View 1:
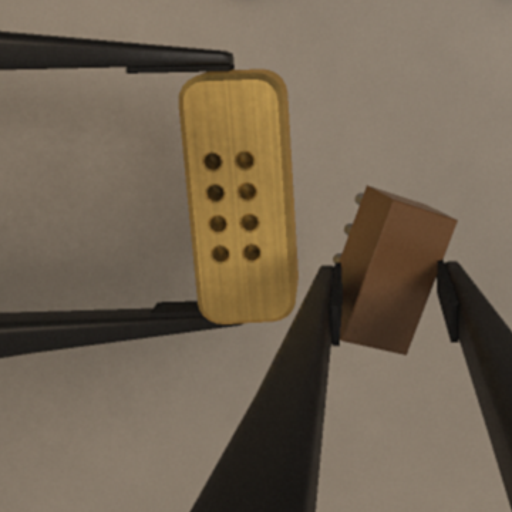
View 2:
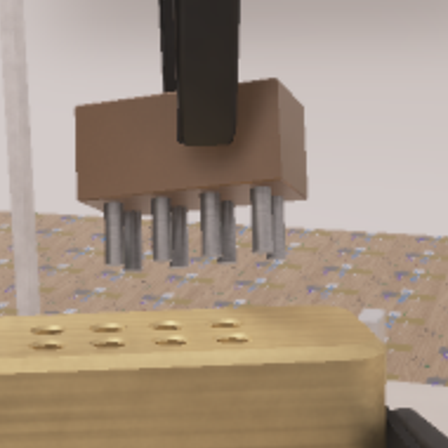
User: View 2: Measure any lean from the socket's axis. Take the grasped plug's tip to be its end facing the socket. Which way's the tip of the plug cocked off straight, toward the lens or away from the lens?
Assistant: Toward
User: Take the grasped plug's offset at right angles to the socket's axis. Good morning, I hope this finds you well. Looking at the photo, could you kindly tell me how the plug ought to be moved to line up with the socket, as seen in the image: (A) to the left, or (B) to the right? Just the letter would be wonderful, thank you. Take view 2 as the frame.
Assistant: A
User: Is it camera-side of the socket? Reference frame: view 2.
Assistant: No.
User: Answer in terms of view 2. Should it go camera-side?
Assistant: Yes.
